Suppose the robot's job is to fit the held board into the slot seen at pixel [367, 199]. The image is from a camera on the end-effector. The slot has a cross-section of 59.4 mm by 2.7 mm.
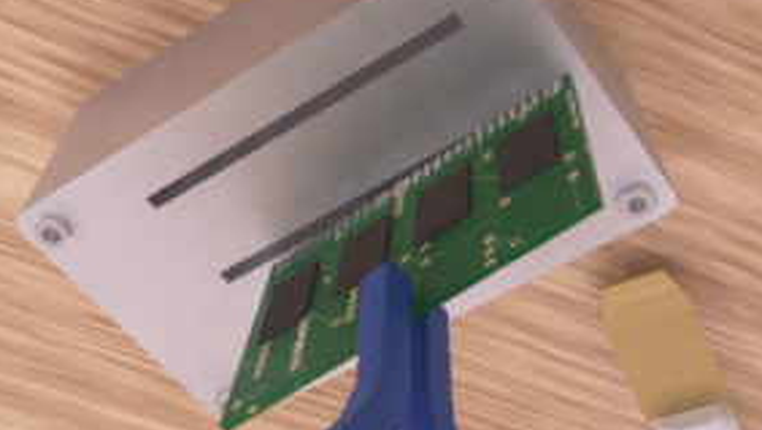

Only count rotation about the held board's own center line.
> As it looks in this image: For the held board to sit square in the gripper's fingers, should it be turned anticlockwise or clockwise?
anticlockwise
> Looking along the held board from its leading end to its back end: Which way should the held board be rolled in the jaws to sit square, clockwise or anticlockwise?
clockwise
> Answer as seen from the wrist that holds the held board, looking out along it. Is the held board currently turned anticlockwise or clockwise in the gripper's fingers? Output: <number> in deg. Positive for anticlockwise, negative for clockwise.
-5
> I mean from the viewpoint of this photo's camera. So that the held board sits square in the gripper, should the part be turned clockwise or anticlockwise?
anticlockwise
